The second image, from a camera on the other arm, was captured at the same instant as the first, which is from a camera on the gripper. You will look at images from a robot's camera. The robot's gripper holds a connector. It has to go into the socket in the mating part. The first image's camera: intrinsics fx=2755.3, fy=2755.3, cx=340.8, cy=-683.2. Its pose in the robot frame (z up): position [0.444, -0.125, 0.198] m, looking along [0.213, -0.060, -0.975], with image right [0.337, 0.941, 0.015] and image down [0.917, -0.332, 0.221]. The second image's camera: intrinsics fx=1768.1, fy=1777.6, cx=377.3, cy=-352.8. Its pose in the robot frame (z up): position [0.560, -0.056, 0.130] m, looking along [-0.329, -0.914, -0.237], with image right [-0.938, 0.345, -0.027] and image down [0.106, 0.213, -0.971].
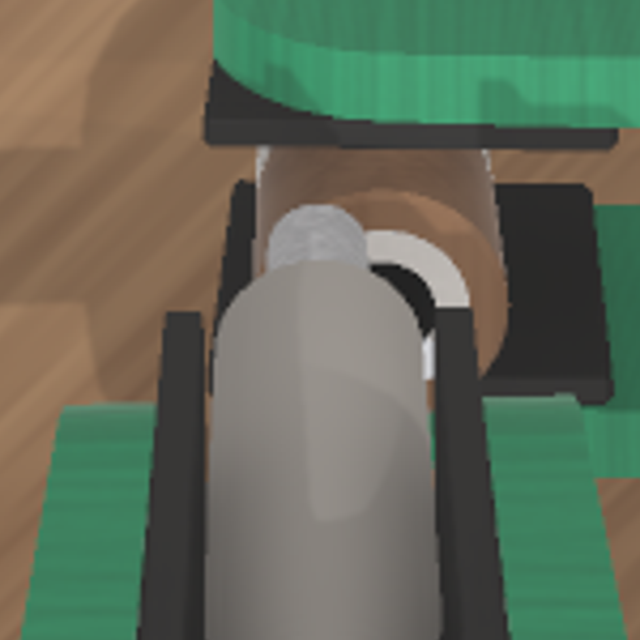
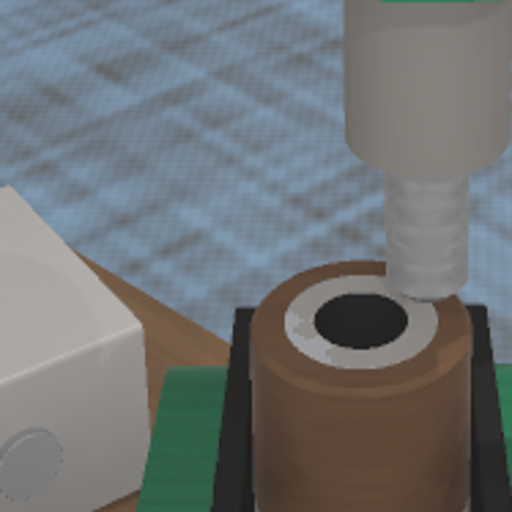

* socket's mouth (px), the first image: (381, 311)
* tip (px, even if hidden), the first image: (317, 241)
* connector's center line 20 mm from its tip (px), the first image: (320, 460)
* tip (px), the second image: (427, 285)
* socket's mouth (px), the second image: (361, 320)
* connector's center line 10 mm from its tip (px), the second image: (427, 148)
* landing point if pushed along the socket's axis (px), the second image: (427, 287)
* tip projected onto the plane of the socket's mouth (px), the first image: (317, 240)

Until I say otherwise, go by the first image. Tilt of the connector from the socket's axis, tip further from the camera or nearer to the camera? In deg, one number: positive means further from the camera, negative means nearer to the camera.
0

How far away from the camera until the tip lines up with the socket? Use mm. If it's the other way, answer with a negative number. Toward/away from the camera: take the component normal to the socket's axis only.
4

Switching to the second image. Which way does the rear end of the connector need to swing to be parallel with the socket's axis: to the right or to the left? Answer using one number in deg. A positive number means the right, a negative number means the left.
0
